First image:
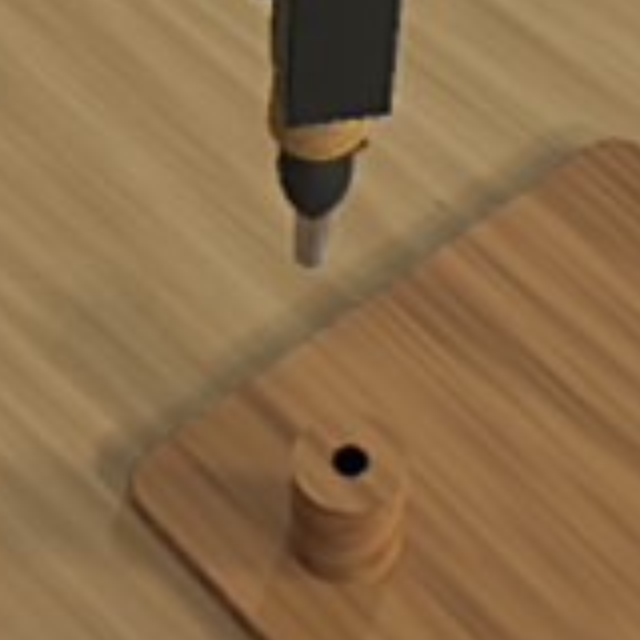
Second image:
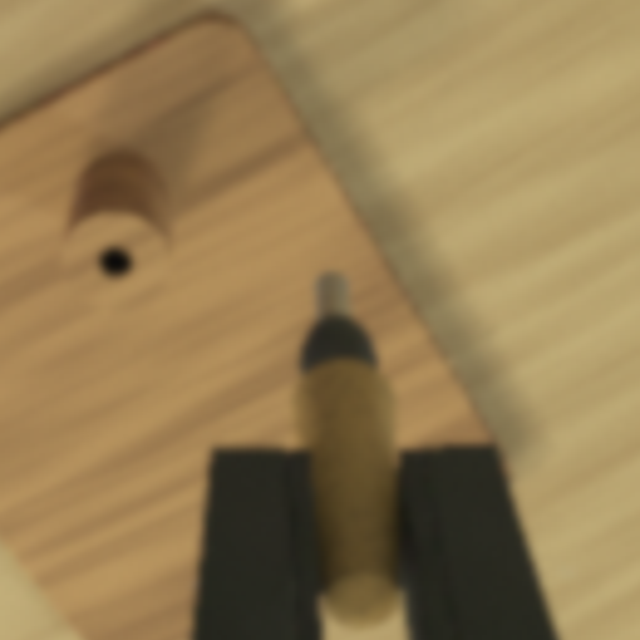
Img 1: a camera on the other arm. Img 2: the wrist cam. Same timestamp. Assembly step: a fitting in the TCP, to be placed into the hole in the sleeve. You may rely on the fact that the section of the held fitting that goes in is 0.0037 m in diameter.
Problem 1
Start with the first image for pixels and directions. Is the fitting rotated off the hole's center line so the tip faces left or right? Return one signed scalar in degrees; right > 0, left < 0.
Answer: 0
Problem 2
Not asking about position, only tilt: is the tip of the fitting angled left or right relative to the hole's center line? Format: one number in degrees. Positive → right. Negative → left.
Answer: 0
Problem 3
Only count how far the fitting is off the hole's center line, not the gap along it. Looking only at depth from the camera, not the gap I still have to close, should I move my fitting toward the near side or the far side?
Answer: Toward the near side.
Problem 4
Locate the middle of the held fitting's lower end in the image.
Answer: (310, 254)
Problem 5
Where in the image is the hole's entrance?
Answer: (350, 461)
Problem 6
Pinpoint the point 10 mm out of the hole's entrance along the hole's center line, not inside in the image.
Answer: (353, 408)
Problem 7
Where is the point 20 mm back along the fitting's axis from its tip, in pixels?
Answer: (316, 137)
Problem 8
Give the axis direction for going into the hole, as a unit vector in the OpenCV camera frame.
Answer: [0.01, 0.58, 0.81]
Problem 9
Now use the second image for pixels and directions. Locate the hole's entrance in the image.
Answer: (115, 262)
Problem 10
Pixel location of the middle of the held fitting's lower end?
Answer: (330, 285)
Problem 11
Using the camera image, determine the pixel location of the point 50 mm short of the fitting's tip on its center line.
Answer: (361, 590)
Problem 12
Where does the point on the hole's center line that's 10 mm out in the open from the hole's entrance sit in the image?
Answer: (110, 308)
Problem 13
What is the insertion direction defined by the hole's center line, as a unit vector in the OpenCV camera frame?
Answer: [-0.01, -0.39, 0.92]
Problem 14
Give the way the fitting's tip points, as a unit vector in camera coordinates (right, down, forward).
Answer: [-0.01, -0.40, 0.92]
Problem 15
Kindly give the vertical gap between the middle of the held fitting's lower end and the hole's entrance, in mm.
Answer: 5 mm
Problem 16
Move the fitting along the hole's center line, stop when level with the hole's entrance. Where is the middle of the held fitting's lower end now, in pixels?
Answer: (328, 262)
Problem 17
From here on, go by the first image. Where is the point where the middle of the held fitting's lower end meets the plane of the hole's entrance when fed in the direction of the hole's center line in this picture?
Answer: (309, 281)
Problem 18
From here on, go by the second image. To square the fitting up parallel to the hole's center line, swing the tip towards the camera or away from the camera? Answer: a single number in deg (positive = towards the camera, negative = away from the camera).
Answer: 0
